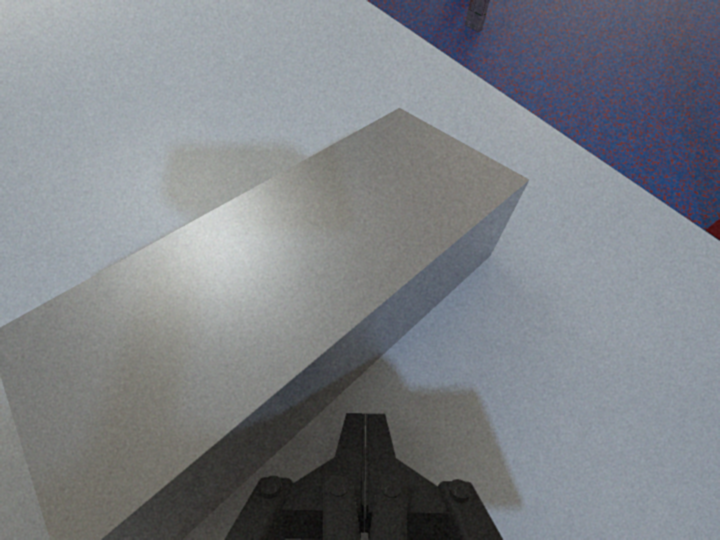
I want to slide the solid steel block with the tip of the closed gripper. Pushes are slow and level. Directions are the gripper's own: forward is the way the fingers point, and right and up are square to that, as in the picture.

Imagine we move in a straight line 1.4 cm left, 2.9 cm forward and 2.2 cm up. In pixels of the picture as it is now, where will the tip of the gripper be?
(326, 317)

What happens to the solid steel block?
It slides along with almost no turn.
